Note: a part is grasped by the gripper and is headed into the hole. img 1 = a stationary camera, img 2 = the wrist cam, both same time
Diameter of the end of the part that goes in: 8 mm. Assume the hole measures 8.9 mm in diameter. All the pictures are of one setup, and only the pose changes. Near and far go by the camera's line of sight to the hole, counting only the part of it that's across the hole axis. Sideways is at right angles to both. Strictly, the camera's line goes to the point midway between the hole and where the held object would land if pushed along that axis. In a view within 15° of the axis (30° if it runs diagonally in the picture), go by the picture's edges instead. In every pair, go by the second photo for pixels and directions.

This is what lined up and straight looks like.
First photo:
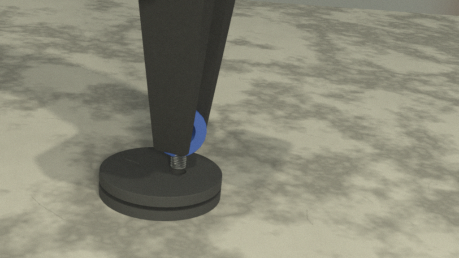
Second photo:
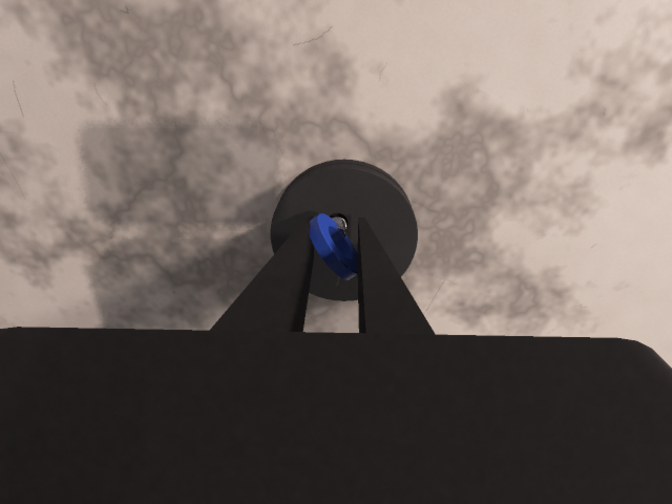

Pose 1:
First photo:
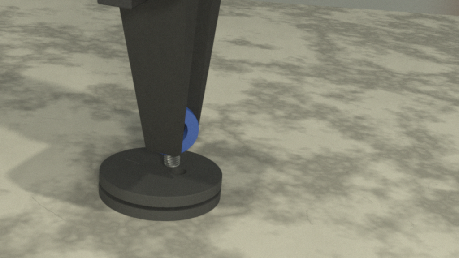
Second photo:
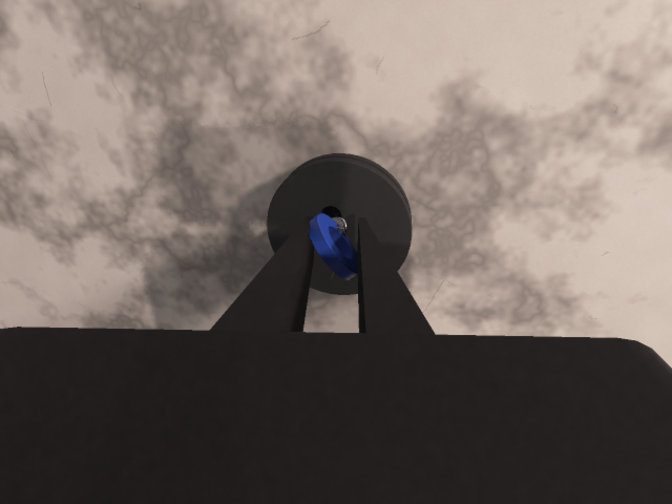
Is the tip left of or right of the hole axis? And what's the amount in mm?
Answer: Right, 4 mm
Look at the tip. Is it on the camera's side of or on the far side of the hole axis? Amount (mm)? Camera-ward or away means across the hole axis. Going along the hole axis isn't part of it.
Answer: Far side, 1 mm
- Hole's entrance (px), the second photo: (331, 216)
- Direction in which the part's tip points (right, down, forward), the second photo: [0.02, -0.45, 0.89]
